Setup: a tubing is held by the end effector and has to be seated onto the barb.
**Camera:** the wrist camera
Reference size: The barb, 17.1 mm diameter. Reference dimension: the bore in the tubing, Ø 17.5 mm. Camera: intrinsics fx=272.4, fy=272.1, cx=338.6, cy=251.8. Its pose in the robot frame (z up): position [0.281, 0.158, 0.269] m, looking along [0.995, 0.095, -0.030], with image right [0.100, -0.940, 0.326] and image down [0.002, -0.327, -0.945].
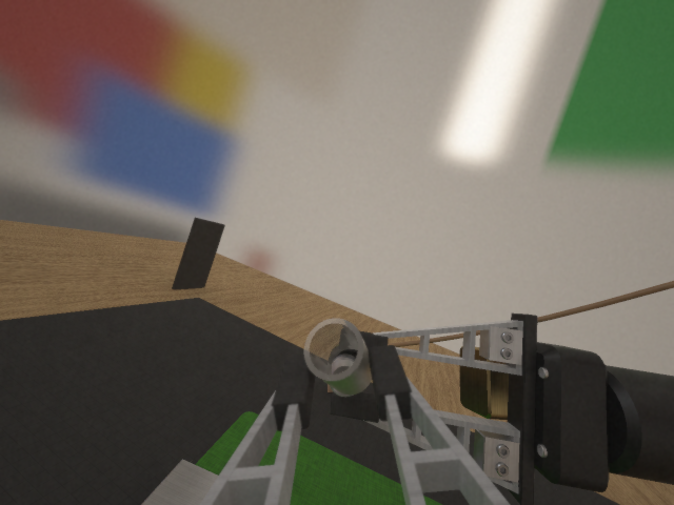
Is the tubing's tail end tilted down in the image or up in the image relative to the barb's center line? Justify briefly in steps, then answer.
Leading end at [350, 368]
30 mm back along its center line: [336, 351]
If it were straight, that would be at [350, 389]
The difference has a component of 35.6 px up in the image
At about 2.98 px/mm, that's 35.6 / 2.98 = 11.9 mm
Its tail end leans asin(11.9 / 30) = 23° that way, so its leading end points down in the image
Answer: up
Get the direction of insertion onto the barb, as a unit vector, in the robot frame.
[0.98, 0.00, -0.19]
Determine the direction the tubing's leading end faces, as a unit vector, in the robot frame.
[0.83, -0.29, -0.48]
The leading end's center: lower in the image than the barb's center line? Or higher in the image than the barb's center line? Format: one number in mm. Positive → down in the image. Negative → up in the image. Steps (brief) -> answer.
Leading end at [350, 368], barb at [345, 380]
Gap along the axis ≈ 5.5 mm
Pushed straight on, it lands at [350, 365]
Its miss has a component of 14.9 px up in the image
Scale that way ≈ 2.25 px/mm
Offset = 14.9 / 2.25 = 6.6 mm
Answer: -6.6
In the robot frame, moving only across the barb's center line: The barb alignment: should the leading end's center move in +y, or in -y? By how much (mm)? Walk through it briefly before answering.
Move right ≈ -2.4 mm, along [0.06, -0.94, 0.33]
Move down in the image ≈ 6.6 mm, along [-0.18, -0.34, -0.92]
y: -2.4 × -0.94 + 6.6 × -0.34 = 0.0 mm
Answer: 0.0 mm
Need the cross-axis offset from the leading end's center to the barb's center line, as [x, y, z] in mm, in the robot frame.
[-1.3, 0.0, -7.0]
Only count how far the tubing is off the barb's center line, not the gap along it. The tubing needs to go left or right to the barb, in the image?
Left
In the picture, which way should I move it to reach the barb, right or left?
left
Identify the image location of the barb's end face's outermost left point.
[331, 380]
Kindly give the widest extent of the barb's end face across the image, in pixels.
30
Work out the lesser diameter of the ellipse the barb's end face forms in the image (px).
28
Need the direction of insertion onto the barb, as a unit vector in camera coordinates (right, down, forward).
[0.04, 0.18, 0.98]
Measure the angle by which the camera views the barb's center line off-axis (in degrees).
15
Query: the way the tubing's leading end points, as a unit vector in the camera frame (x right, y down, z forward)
[0.20, 0.55, 0.81]
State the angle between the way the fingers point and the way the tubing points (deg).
47
